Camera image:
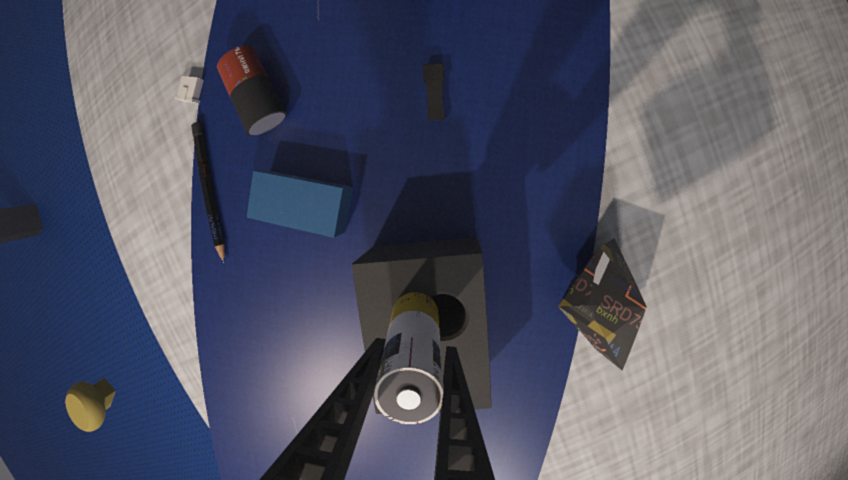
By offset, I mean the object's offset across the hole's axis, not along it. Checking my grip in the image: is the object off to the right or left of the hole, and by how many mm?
Left, 12.8 mm
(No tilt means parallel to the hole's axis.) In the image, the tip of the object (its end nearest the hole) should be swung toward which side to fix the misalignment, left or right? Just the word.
right
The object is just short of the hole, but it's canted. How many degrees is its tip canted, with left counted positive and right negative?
+4°
